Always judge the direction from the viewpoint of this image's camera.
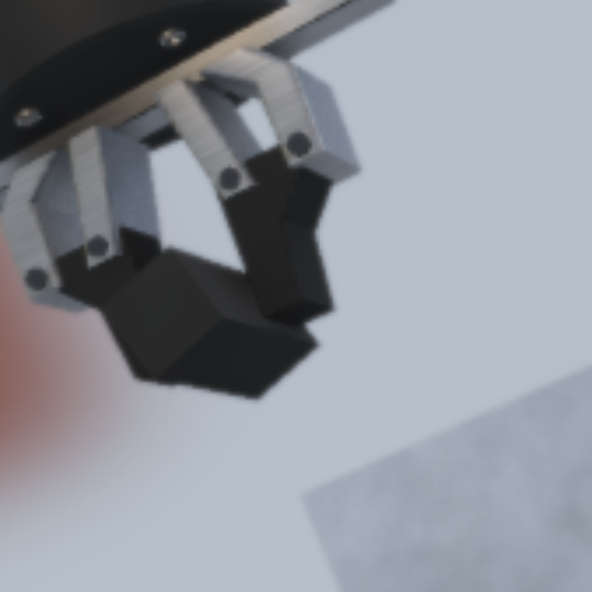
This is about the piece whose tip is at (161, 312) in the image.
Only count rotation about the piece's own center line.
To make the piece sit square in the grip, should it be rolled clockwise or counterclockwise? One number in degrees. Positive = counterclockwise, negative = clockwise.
-16.6

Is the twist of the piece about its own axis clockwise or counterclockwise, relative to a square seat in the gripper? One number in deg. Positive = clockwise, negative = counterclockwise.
-16.6
